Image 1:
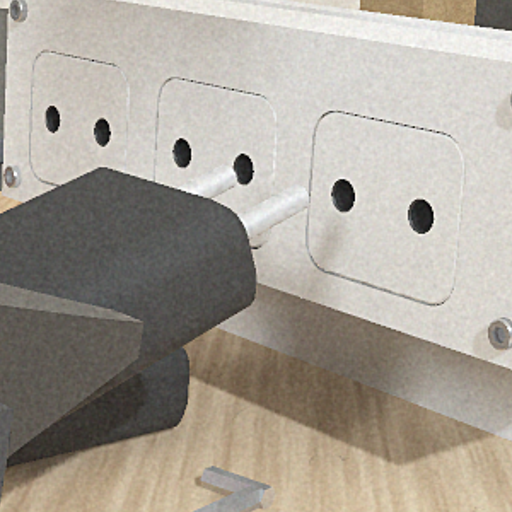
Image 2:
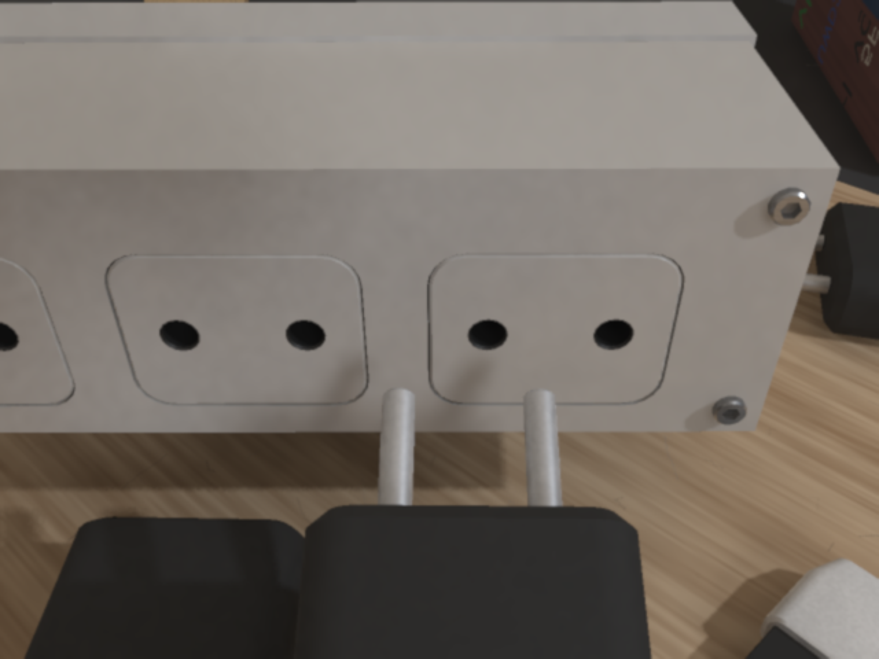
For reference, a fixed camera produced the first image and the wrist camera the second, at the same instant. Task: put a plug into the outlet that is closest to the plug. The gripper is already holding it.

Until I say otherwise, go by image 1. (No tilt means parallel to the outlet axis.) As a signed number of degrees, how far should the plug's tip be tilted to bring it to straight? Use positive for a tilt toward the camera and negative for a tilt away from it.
-6°
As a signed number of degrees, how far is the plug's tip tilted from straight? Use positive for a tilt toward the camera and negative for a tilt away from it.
+6°
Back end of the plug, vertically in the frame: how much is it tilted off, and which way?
19°, down
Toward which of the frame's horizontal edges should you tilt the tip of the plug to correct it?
Toward the bottom edge
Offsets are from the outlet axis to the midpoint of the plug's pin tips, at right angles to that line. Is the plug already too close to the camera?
No
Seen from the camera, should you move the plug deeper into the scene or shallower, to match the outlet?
Shallower
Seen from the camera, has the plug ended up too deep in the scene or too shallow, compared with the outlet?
Too deep
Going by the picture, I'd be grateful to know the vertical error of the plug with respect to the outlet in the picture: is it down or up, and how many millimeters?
Up, 5.6 mm
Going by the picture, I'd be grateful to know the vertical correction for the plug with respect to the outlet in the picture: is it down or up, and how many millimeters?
Down, 5.6 mm
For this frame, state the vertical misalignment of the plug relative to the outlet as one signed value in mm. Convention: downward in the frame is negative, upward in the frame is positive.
+5.6 mm
